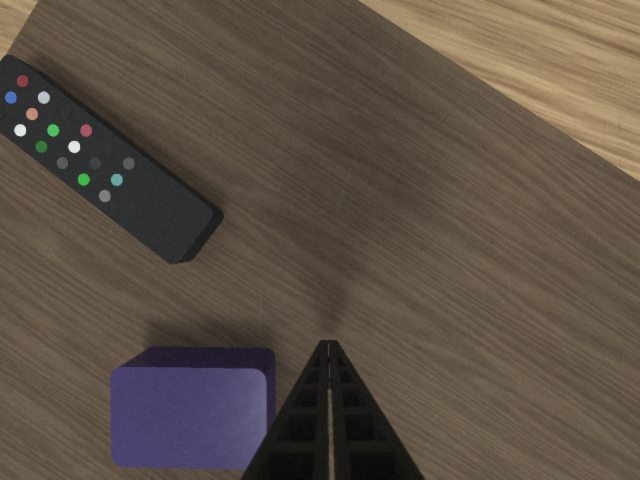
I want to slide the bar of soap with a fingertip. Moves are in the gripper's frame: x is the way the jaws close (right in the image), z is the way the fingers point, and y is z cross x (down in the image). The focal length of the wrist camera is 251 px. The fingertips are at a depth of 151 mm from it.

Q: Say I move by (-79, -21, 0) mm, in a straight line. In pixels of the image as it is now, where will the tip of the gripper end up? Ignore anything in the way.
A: (198, 316)

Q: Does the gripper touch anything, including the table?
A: No.
